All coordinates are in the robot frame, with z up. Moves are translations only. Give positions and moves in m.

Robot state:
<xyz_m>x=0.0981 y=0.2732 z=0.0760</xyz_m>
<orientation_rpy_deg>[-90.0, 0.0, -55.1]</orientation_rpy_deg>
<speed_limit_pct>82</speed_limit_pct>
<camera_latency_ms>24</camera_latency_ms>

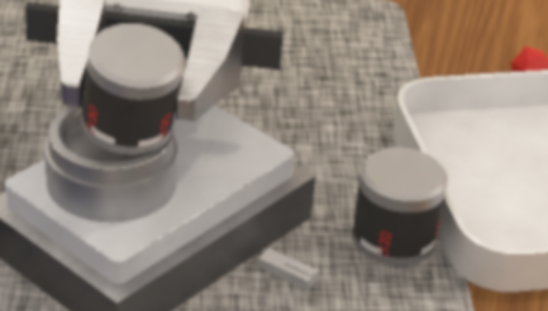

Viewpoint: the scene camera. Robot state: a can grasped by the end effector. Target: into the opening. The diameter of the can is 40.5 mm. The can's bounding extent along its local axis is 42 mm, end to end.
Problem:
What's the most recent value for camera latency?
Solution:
24 ms
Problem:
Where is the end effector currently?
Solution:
x=0.0981 y=0.2732 z=0.0760
